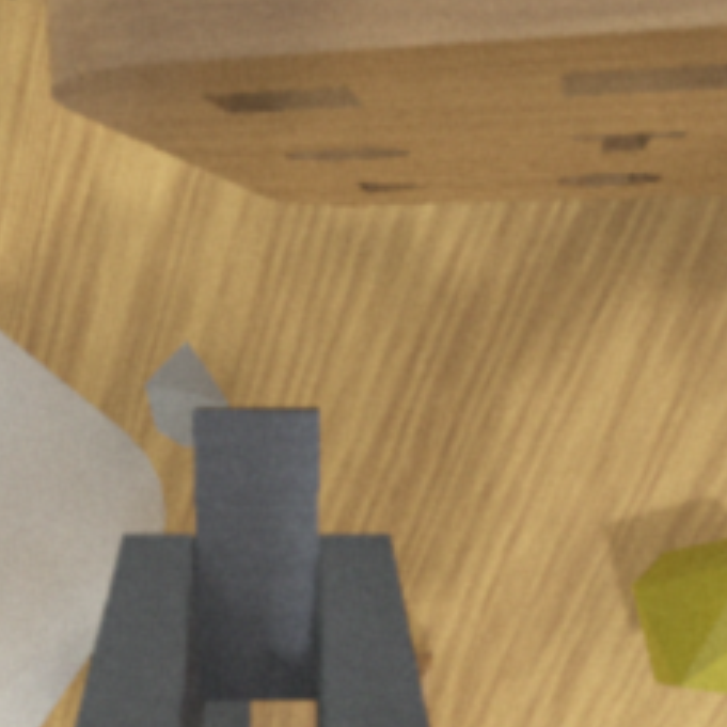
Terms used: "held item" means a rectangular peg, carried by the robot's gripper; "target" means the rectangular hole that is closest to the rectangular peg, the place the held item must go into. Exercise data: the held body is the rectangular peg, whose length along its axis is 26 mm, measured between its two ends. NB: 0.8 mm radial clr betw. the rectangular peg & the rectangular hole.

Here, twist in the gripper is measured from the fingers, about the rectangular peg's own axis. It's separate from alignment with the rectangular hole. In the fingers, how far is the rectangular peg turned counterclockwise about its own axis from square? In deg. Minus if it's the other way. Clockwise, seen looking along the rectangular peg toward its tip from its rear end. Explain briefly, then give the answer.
Across its tip, its midline runs from (195, 408) to (319, 409)
Square in the fingers, that would run from (195, 408) to (319, 409)
So it's rolled about 0°
Final answer: 0
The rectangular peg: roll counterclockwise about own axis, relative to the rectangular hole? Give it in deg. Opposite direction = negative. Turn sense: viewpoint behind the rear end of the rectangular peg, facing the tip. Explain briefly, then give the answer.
Across its tip, its midline runs from (195, 408) to (319, 409)
Matched to the rectangular hole, that would run from (199, 407) to (318, 409)
So it's rolled about 14° clockwise
Final answer: -14
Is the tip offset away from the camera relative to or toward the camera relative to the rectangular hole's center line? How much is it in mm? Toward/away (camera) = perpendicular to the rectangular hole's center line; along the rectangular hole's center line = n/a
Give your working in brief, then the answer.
Tip at (257, 408), rectangular hole at (284, 101)
Gap along the axis ≈ 24.6 mm
Pushed straight in, it lands at (254, 84)
Its miss has a component of 16.8 px toward the camera
Scale that way ≈ 2.79 px/mm
Offset = 16.8 / 2.79 = 6.0 mm
Final answer: 6.0 mm toward
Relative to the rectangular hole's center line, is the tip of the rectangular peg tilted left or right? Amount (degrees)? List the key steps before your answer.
Tip at (257, 408)
20 mm back along its center line: (258, 629)
If it were straight, that would be at (260, 628)
The difference has a component of 1.6 px left
At about 10.69 px/mm, that's 1.6 / 10.69 = 0.1 mm
Its rear end leans asin(0.1 / 20) = 0° that way
Final answer: 0 degrees
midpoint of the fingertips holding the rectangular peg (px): (258, 592)
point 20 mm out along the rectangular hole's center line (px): (284, 351)
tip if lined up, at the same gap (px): (284, 402)
